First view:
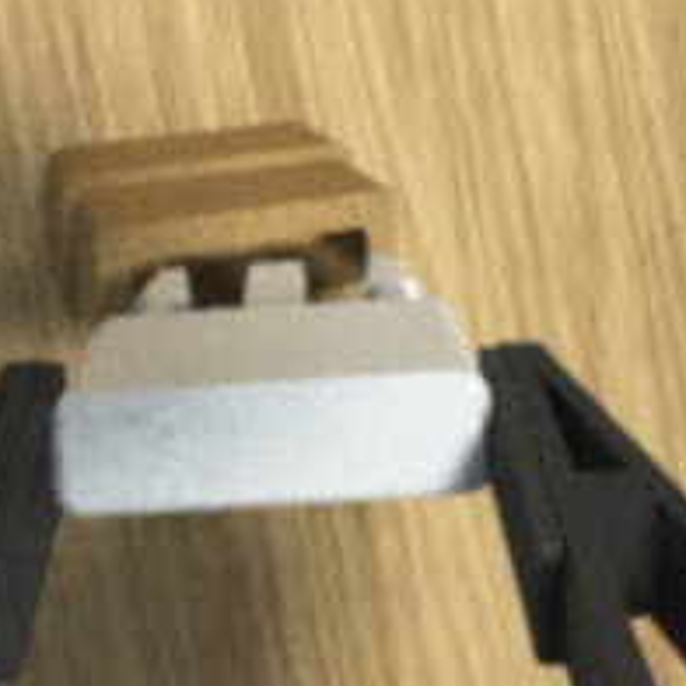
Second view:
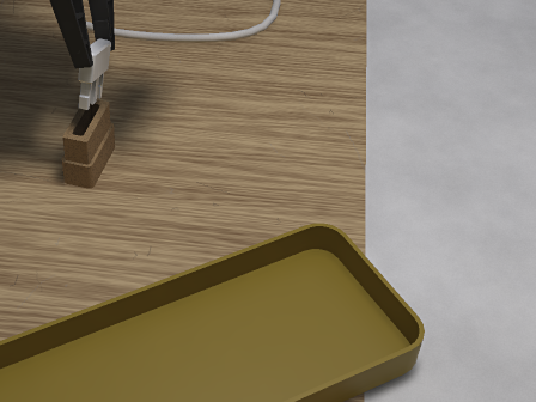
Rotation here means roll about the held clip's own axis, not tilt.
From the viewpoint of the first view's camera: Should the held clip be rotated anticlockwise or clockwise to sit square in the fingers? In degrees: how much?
1 degree clockwise
